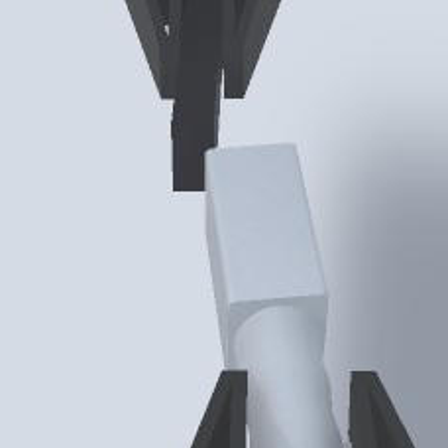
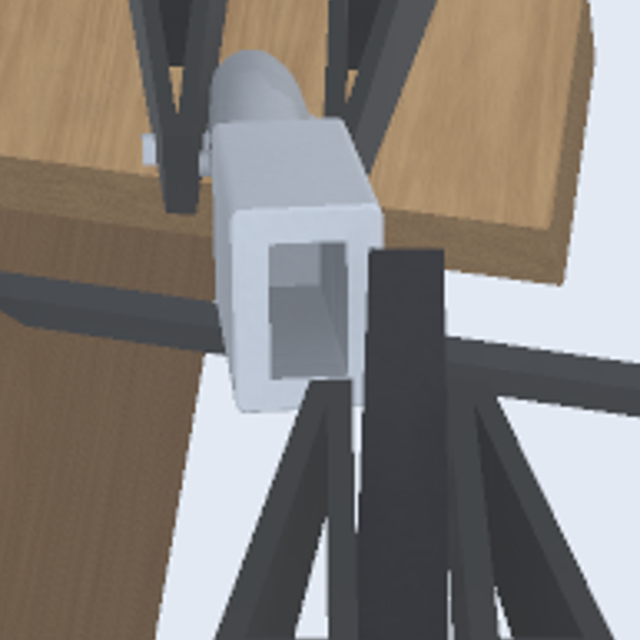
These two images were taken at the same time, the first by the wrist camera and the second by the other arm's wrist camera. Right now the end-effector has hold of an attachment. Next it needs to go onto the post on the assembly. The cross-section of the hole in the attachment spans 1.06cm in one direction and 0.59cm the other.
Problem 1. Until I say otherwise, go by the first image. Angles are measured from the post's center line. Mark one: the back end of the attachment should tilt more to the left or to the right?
left

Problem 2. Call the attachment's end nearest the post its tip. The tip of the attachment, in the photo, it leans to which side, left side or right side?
left

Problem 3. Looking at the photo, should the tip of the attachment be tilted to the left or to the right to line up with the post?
To the right.

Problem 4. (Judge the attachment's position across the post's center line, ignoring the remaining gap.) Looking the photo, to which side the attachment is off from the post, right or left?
Right

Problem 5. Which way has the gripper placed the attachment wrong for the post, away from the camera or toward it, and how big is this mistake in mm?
Away from the camera, 2.1 mm.

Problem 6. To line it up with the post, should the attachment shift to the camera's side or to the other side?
the camera's side

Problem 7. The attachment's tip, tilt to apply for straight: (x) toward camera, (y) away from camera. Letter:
y

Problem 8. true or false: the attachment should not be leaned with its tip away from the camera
false

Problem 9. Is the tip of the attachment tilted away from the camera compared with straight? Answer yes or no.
no
